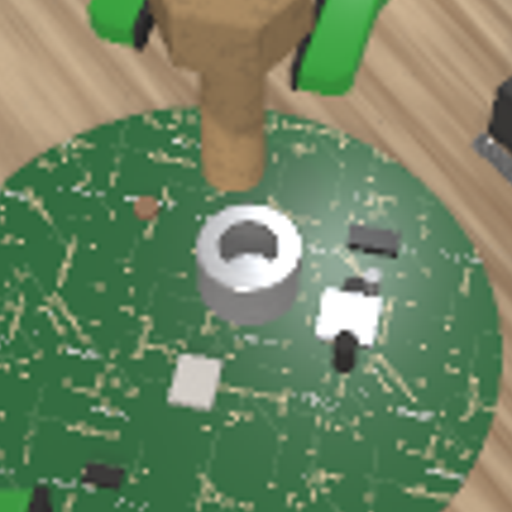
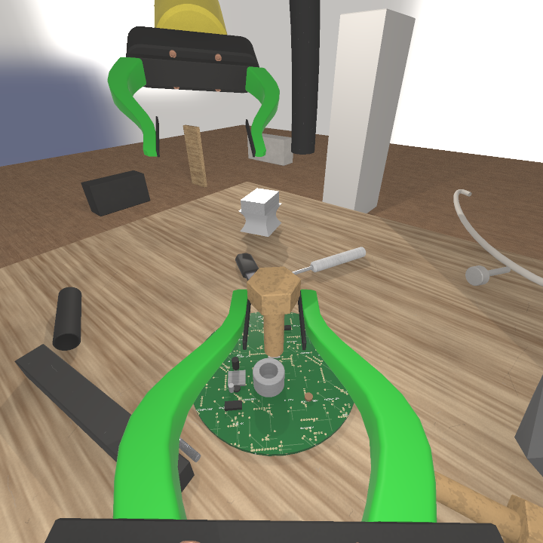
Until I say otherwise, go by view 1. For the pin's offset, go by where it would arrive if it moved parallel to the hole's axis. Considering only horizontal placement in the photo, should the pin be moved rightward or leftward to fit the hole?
It should be moved rightward.
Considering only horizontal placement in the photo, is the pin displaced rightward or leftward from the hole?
It's displaced leftward.
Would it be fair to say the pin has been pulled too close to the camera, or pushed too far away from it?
pushed
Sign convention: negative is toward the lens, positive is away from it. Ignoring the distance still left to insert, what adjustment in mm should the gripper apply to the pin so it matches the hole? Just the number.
-2.4
